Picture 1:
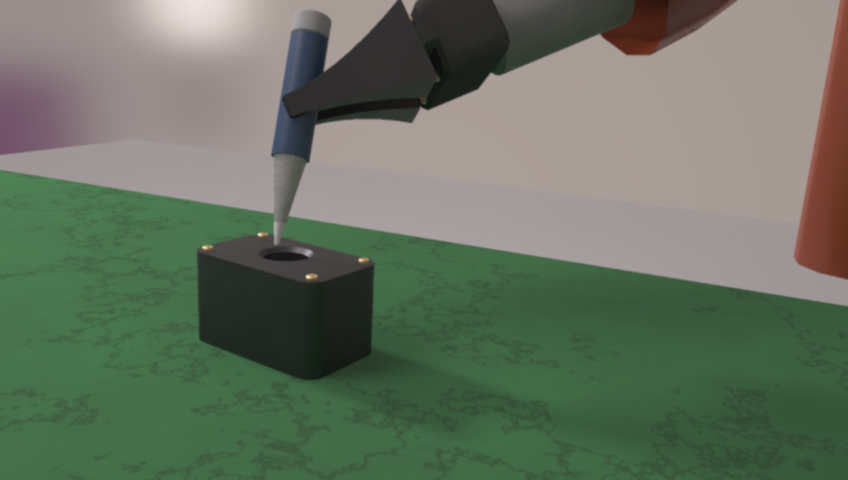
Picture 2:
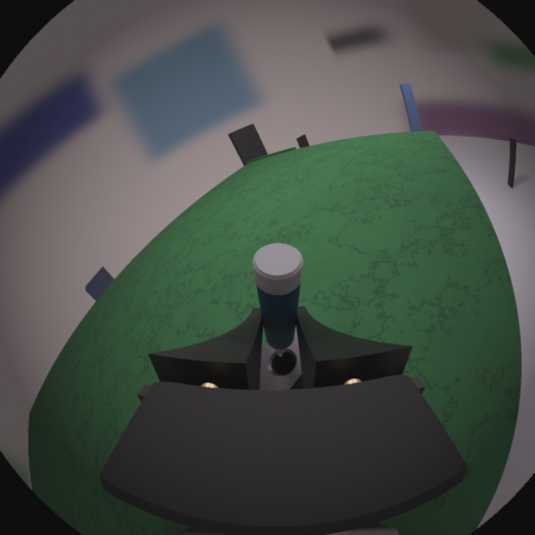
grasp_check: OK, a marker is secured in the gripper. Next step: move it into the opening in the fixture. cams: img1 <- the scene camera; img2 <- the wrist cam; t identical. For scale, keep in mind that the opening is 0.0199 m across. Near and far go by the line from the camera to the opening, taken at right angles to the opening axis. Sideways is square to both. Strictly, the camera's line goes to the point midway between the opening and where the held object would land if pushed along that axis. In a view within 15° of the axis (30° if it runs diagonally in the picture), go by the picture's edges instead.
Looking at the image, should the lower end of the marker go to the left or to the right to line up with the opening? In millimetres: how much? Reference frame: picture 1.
right, 4.2 mm
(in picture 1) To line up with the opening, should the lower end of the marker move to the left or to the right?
right
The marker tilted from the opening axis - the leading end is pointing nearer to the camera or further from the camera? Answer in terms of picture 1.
nearer
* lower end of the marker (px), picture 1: x=276, y=244
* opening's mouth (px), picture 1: x=286, y=253
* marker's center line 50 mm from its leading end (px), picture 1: x=294, y=133
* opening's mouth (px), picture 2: x=282, y=362
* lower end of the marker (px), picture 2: x=280, y=355
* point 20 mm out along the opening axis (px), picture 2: x=271, y=351
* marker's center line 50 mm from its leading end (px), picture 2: x=279, y=328
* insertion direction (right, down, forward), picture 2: [0.38, 0.71, 0.59]
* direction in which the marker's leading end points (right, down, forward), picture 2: [0.03, 0.68, 0.74]
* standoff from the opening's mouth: 3.8 mm
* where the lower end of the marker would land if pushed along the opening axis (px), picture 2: x=282, y=357
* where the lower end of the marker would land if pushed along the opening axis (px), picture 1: x=276, y=253
